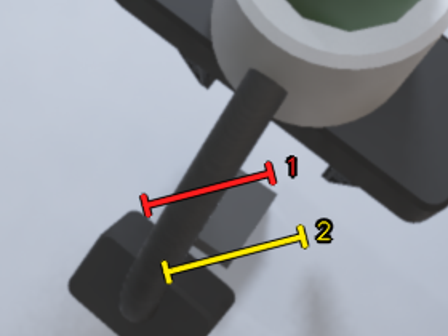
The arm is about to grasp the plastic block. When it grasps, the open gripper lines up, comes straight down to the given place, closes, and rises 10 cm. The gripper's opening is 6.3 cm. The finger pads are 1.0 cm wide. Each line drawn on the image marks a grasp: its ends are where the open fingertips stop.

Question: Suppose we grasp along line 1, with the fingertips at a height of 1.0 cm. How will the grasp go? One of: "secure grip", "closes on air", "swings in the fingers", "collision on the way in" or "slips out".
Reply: slips out
